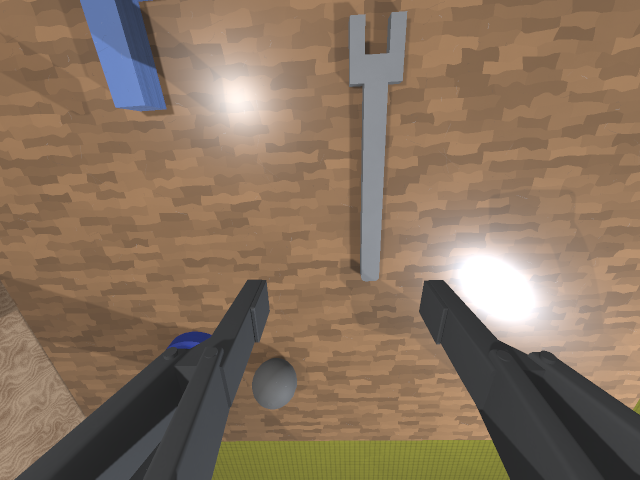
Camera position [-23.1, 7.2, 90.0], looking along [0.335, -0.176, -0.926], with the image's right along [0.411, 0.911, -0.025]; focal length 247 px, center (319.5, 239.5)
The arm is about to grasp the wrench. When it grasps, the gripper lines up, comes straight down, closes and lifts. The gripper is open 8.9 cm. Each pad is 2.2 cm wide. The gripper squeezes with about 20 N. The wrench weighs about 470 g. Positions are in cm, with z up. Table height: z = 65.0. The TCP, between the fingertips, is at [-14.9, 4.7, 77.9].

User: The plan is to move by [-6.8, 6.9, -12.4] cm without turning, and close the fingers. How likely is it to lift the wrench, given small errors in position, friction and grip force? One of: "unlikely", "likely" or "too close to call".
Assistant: likely
